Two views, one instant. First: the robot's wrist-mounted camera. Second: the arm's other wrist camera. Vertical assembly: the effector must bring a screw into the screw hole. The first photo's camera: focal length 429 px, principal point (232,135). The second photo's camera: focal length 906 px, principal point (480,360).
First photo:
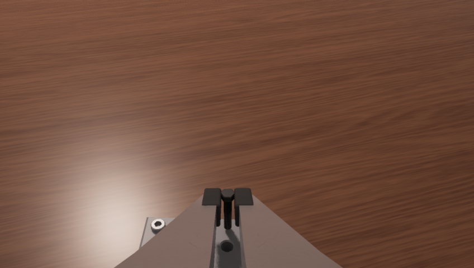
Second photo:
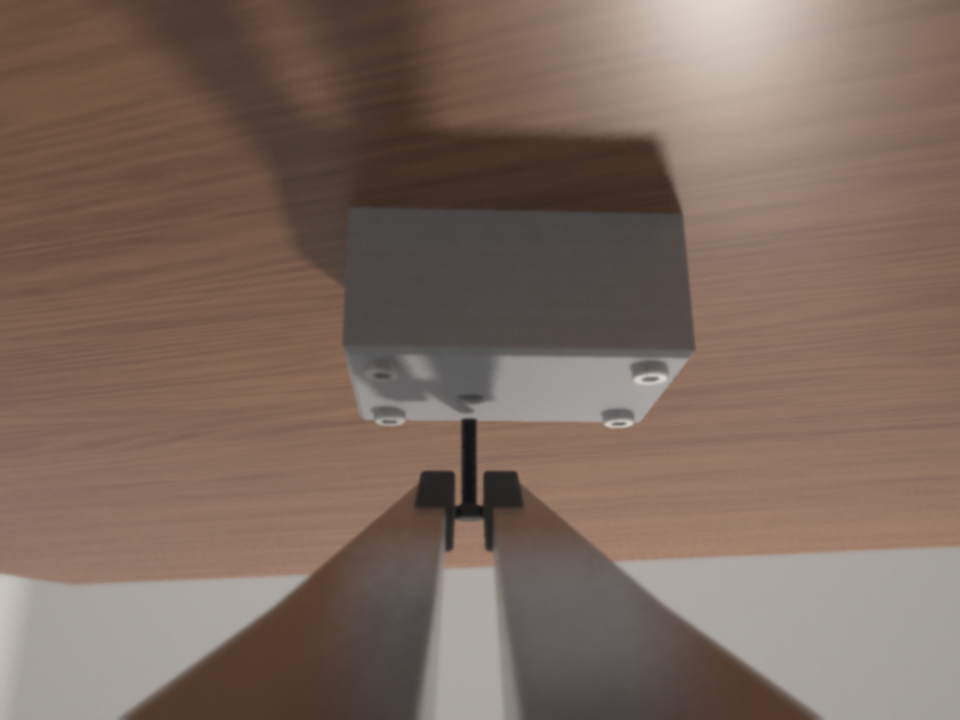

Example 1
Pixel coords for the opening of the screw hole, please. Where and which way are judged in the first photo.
(227,245)
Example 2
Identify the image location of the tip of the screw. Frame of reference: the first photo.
(227,226)
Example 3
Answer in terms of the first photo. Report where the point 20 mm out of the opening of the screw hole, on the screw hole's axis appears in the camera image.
(226,206)
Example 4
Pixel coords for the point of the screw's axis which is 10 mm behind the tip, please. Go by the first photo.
(227,207)
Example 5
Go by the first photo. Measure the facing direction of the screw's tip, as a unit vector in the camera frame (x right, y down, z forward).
[-0.01, 0.82, 0.57]
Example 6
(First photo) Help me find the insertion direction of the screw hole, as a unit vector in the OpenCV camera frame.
[-0.01, 0.80, 0.60]
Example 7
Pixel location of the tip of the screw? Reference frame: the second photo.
(469,419)
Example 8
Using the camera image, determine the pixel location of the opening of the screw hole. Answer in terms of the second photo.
(470,399)
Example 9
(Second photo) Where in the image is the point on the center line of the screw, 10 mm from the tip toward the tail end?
(469,477)
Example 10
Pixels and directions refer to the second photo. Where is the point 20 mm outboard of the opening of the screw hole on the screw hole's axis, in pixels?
(470,521)
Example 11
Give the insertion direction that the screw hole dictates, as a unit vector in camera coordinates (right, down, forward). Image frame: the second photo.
[-0.01, -0.94, 0.34]
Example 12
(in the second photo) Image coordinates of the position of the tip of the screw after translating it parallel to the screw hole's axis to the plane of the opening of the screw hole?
(469,413)
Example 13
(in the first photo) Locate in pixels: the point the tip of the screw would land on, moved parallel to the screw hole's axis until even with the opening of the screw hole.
(227,229)
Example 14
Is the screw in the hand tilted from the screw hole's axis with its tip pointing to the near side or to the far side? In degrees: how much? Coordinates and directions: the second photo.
2 deg to the near side
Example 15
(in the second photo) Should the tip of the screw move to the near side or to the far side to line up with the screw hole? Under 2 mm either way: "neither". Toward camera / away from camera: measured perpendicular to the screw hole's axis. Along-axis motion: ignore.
Near side
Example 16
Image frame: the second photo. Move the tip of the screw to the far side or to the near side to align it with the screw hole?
Near side
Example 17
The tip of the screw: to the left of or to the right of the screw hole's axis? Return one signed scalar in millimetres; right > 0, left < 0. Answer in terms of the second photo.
-0.2
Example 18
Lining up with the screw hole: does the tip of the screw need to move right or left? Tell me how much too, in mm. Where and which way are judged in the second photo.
0.2 mm right
